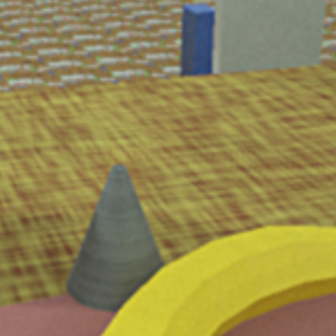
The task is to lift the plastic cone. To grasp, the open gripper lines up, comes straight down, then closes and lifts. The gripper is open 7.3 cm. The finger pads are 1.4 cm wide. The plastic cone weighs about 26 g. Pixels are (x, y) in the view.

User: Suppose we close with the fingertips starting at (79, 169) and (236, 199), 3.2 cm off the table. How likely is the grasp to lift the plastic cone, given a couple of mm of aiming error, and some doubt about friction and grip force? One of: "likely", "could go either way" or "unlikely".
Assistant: unlikely
